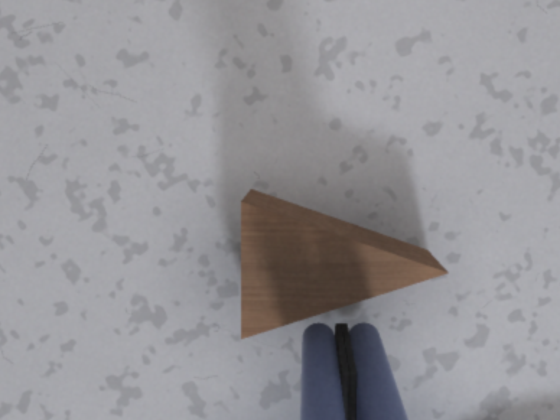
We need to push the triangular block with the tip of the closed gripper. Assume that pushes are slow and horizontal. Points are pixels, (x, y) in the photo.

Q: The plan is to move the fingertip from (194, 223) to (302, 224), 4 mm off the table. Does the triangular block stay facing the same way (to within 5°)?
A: No

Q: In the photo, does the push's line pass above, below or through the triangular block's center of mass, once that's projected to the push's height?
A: Above it

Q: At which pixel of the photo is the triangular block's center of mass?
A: (310, 259)
